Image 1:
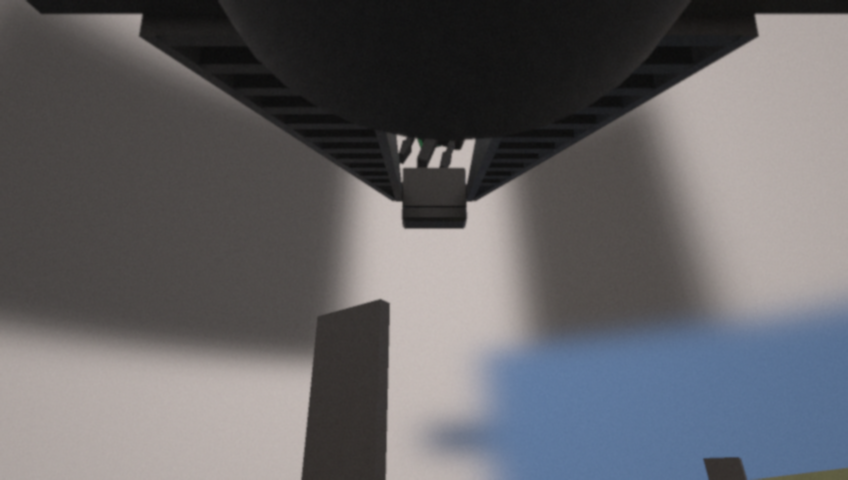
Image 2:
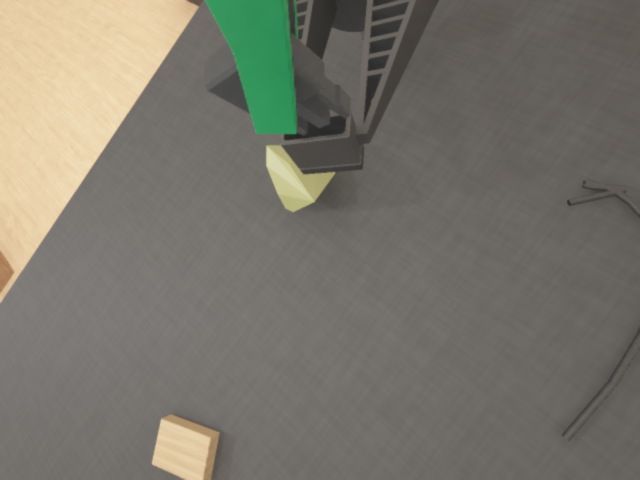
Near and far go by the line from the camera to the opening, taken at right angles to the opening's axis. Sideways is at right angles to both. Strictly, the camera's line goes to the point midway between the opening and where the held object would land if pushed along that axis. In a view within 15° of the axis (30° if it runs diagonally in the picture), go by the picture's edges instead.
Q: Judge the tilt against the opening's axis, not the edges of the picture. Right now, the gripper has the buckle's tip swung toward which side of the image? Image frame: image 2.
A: Right
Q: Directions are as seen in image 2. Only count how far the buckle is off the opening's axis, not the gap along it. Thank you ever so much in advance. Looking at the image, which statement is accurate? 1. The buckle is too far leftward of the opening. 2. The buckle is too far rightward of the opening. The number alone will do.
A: 2
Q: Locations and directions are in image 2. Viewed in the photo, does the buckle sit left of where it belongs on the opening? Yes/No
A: No
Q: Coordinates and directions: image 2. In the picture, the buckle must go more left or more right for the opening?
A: More left
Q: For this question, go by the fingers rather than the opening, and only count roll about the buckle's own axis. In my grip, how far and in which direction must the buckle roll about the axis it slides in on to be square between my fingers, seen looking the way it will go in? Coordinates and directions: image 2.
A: 10° counterclockwise
